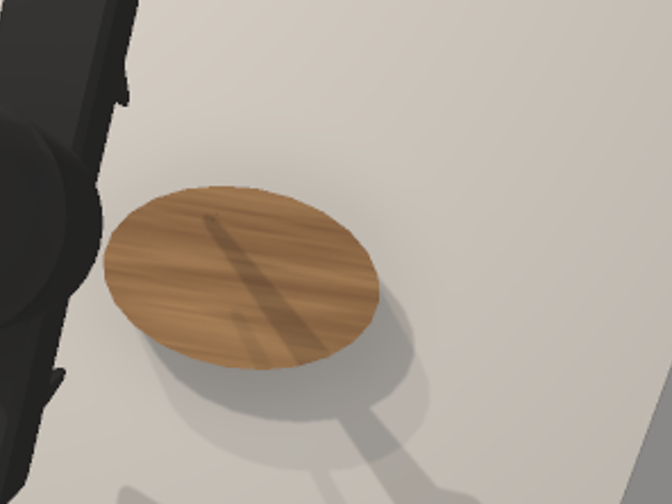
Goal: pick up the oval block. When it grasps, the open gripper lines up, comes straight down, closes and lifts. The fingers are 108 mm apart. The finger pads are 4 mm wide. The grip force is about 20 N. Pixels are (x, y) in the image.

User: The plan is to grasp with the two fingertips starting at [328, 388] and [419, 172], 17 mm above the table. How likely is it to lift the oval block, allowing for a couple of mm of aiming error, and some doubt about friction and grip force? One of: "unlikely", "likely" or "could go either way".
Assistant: unlikely
